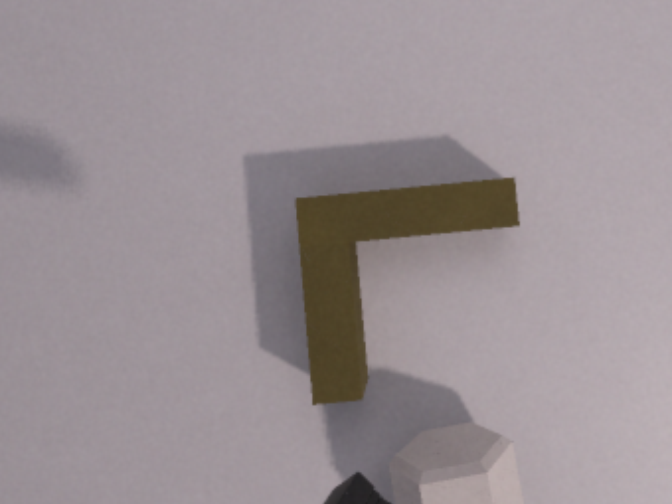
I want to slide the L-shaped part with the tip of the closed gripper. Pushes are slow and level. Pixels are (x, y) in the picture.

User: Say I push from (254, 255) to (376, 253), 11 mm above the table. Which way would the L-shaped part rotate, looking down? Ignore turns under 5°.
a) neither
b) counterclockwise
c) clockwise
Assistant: a
